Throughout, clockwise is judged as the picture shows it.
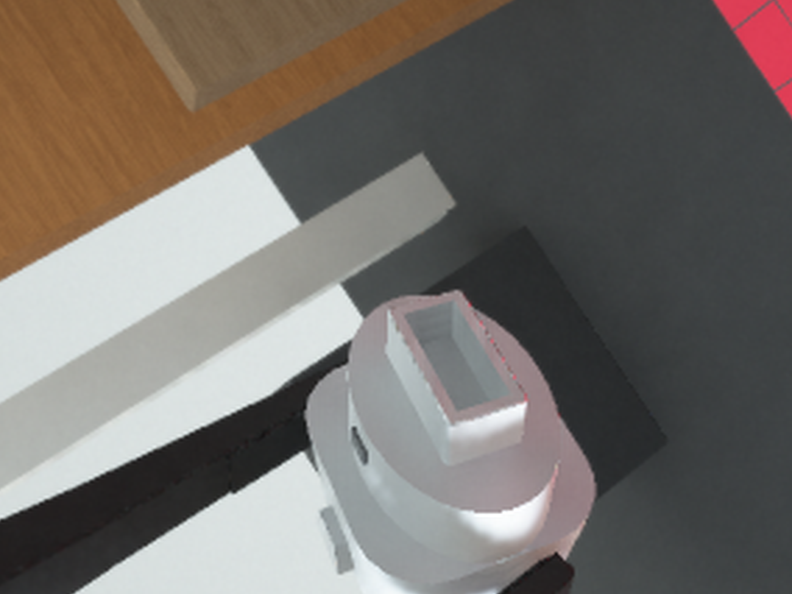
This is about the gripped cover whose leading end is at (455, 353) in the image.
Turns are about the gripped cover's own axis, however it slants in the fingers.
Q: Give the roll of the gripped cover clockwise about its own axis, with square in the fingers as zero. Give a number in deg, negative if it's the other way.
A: 17
